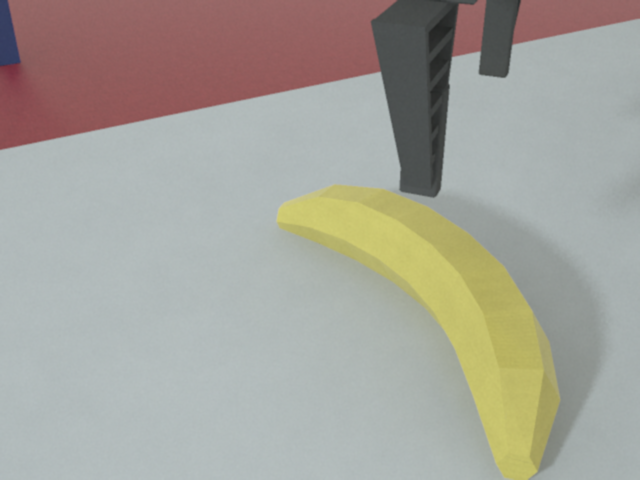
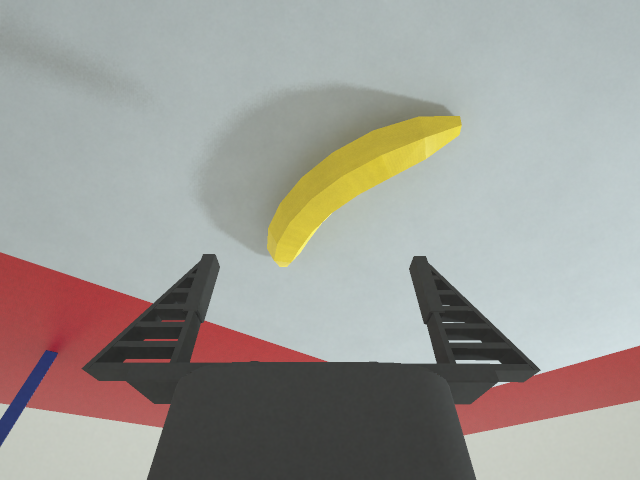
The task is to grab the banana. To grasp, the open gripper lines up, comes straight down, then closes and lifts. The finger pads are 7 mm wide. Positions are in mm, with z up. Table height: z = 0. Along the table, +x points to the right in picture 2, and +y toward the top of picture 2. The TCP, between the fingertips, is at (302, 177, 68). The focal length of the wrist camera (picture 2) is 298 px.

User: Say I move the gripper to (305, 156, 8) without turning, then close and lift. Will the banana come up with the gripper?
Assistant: Yes

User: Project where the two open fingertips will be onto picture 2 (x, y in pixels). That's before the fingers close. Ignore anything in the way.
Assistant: (251, 211) and (389, 213)

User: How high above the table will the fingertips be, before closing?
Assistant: 8 mm

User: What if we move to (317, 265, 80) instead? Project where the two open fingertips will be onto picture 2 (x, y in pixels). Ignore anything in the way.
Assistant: (174, 56) and (561, 64)

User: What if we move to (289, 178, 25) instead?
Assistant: (212, 201) and (372, 203)

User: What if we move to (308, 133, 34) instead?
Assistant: (255, 263) and (394, 265)

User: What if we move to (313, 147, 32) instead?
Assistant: (260, 247) and (405, 248)
